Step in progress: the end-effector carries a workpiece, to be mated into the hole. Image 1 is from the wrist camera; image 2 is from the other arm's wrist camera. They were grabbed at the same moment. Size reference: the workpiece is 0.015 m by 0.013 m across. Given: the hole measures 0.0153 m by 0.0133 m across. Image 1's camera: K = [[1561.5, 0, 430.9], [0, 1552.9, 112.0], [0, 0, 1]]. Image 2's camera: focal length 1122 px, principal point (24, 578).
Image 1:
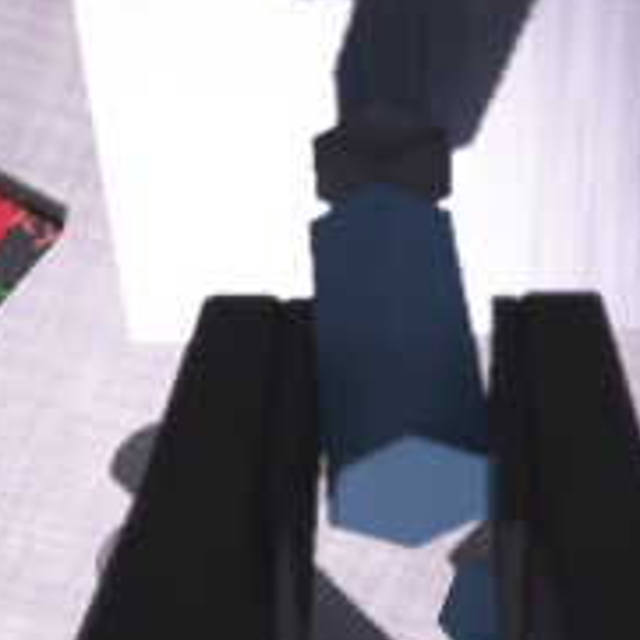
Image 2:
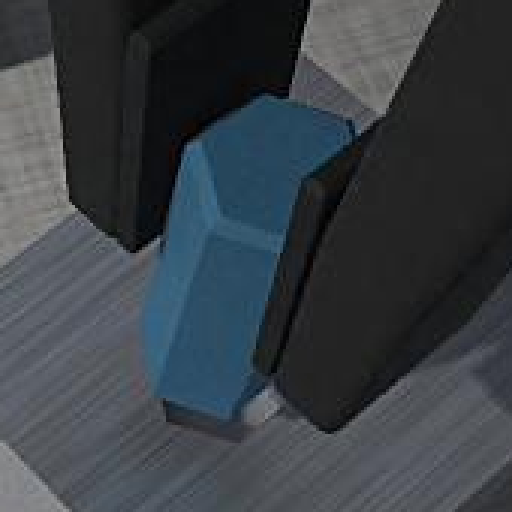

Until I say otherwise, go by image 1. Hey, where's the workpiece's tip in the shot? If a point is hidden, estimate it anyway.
(379, 240)
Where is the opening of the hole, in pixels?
(382, 167)
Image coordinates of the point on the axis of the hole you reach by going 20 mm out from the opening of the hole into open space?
(382, 313)
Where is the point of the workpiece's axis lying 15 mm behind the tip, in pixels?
(394, 356)
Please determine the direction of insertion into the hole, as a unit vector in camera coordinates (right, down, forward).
[-0.03, -0.59, 0.81]
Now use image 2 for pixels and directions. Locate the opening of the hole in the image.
(219, 379)
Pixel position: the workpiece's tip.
(208, 354)
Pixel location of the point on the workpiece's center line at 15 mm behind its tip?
(240, 274)
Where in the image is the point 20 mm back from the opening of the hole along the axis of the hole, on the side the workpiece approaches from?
(250, 267)
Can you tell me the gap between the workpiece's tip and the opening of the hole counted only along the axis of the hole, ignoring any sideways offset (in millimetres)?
7.5
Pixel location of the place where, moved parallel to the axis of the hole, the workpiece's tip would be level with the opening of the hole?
(198, 391)
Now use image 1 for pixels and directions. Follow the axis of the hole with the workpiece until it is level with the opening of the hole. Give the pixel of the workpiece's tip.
(379, 189)
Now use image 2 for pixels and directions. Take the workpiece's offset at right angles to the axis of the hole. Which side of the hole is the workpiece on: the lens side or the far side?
the lens side
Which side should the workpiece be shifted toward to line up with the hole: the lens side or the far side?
the far side
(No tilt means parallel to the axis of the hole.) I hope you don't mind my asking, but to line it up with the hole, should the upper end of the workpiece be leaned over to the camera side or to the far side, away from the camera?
Far side
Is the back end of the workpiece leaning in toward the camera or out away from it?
toward
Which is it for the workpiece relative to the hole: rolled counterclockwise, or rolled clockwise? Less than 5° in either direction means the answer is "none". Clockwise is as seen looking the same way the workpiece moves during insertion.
none
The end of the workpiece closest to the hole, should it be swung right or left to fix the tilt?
It should be swung right.
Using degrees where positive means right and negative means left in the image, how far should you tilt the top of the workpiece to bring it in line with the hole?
-4°
